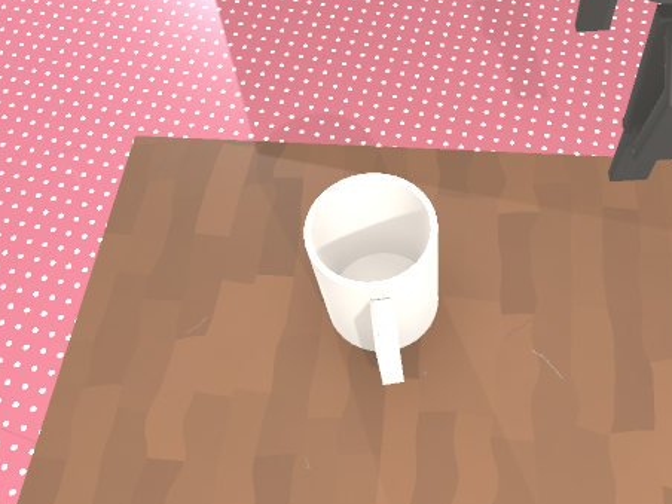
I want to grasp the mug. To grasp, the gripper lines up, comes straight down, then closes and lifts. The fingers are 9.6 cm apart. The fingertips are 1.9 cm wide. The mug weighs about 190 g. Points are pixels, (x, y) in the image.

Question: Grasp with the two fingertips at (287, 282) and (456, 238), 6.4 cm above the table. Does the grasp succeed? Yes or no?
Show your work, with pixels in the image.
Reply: Way in: clear.
The fingers overlap it by 2.5 cm from their tips.
Width at the pads: 6.9 cm
Once gripped, the pads press on it head-on.
Weight: about 190 g
Center of mass: (379, 281), 0.1 cm horizontally from the middle of where it's gripped
The pads can hold that.
Answer: Yes
